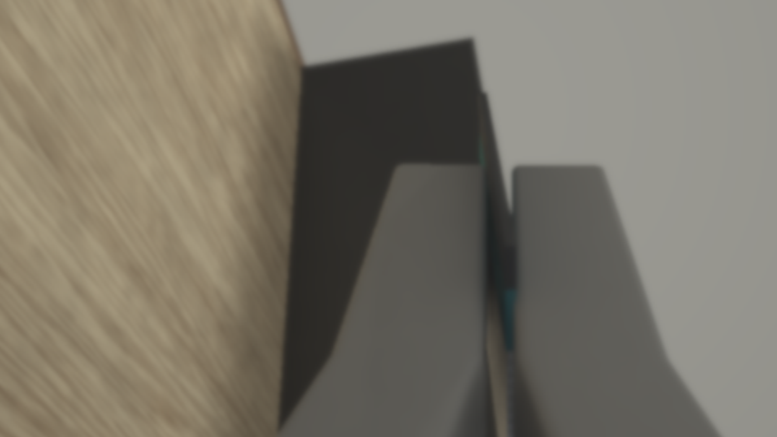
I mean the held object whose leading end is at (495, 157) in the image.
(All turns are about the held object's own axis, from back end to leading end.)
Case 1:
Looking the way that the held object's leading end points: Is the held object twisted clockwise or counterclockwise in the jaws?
Clockwise
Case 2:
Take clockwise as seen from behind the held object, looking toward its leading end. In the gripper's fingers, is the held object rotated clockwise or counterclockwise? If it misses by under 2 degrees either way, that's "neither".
Clockwise
